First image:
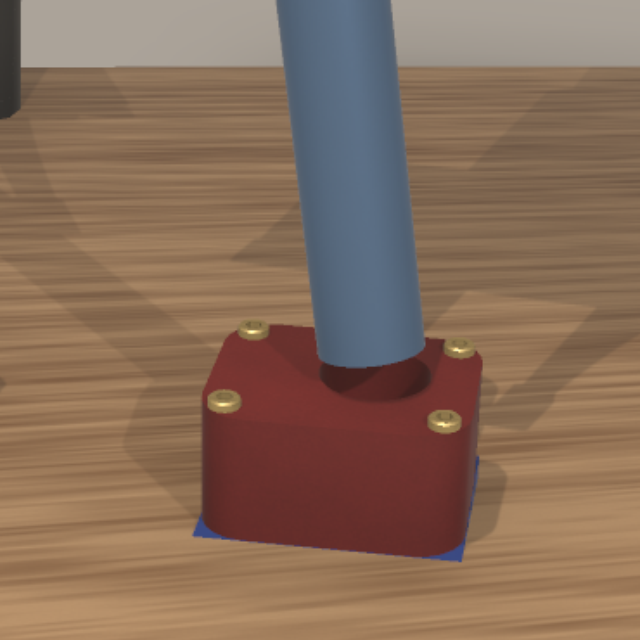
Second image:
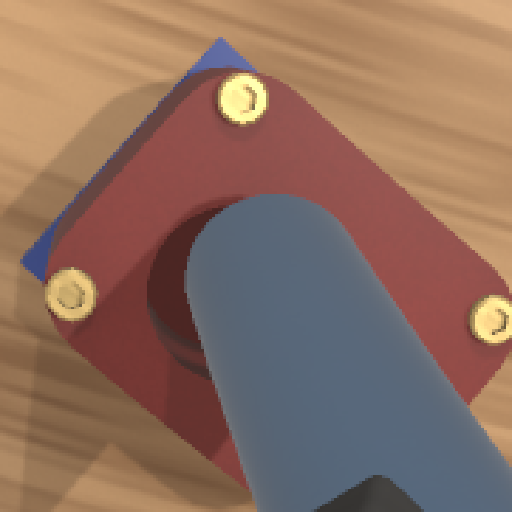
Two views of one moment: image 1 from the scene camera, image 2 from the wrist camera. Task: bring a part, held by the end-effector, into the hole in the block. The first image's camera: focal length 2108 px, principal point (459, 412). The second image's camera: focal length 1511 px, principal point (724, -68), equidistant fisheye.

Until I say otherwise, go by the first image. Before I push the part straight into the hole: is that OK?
Not yet. Swing the part's tail end 8 deg right and 8 deg toward the camera, pivoting on its leading end. Shift the part 1 mm right and 5 mm away from the camera. Then slide it straight in.
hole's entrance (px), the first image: (375, 374)
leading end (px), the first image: (371, 348)
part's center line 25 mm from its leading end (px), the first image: (358, 233)
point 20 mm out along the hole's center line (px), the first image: (378, 288)
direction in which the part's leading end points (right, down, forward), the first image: [0.09, 0.93, 0.35]
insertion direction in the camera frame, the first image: [-0.06, 0.88, 0.47]
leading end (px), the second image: (273, 278)
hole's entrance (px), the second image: (237, 295)
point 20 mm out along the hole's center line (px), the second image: (254, 324)
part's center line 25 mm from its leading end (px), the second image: (310, 354)
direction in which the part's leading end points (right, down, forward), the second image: [-0.43, -0.13, 0.89]
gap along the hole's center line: 8 mm
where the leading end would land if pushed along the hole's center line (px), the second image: (265, 268)
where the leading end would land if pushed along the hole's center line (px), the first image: (370, 384)
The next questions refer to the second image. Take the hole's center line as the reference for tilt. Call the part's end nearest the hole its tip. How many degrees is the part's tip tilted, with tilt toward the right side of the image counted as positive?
-2°
